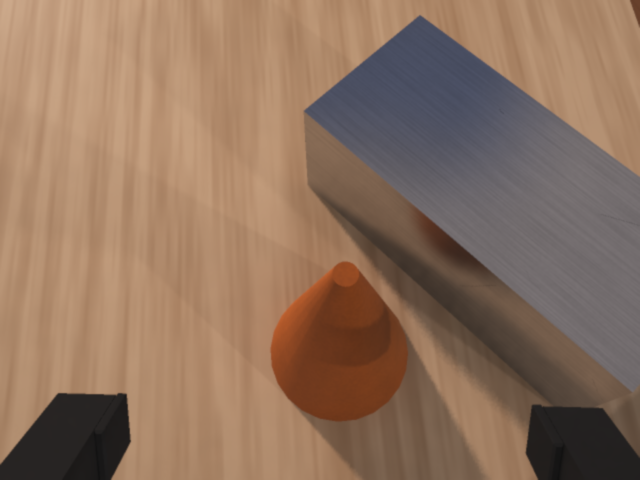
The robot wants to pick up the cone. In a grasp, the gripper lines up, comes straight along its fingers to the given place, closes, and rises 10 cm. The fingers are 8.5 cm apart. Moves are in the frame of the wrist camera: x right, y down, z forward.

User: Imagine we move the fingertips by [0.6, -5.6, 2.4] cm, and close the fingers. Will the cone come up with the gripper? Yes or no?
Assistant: No
